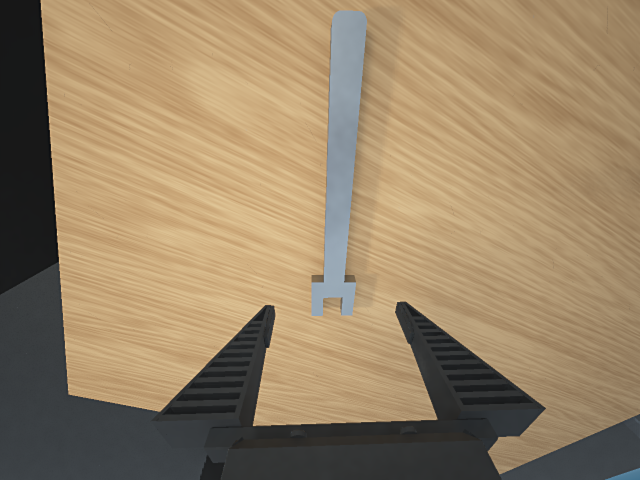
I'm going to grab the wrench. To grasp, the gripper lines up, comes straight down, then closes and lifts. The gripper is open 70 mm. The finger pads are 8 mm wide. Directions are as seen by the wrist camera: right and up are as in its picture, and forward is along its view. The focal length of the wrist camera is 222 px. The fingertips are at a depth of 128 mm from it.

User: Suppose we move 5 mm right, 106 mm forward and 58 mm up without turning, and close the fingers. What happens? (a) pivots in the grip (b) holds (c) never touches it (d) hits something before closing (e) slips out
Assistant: b

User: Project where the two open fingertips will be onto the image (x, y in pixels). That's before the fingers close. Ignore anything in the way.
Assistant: (300, 223) and (366, 221)

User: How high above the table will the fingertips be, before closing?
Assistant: 8 mm
